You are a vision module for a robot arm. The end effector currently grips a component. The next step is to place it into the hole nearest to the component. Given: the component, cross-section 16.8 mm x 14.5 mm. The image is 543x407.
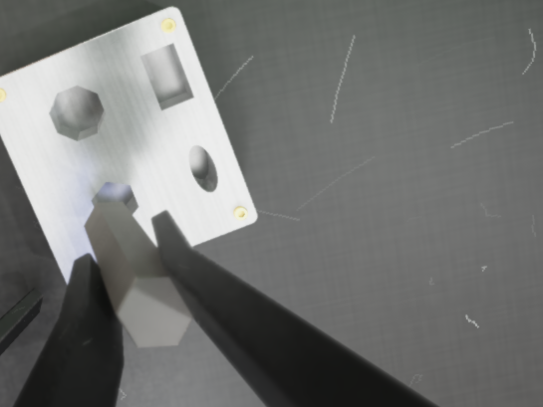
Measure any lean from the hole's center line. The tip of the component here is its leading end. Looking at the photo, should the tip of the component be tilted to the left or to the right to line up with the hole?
To the right.

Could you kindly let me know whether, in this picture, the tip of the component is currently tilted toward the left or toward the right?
The tip is tilted toward the left.

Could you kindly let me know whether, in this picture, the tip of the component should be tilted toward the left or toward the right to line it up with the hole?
The tip should be tilted toward the right.

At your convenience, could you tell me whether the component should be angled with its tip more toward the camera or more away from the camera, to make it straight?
Toward

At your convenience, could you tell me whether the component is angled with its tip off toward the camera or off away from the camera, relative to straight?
Away

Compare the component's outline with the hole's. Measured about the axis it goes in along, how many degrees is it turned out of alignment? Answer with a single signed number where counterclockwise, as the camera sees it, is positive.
+8 degrees

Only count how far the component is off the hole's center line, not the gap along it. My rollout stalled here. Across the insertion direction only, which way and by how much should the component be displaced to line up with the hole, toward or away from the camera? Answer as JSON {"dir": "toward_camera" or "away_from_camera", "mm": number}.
{"dir": "toward_camera", "mm": 1.3}

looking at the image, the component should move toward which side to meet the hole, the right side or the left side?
the right side

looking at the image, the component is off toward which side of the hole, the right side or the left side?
the left side

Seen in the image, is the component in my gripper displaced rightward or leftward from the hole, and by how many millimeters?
Leftward, 2.2 mm
